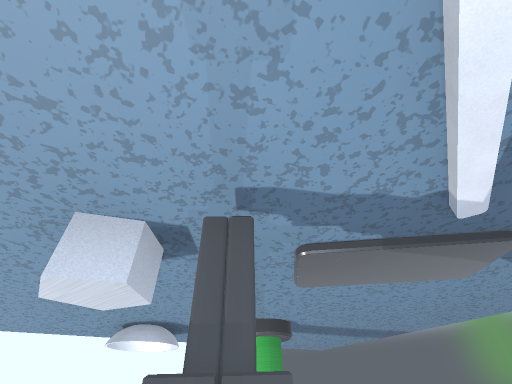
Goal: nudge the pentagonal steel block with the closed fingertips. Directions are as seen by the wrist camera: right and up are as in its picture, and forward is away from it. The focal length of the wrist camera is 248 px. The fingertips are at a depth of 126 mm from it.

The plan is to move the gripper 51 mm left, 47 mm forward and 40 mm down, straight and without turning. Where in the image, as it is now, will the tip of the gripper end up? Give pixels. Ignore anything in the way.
(163, 274)

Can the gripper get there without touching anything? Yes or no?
No

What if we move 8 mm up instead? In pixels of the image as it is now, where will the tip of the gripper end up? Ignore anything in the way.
(229, 210)

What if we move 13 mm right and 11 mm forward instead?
(255, 223)
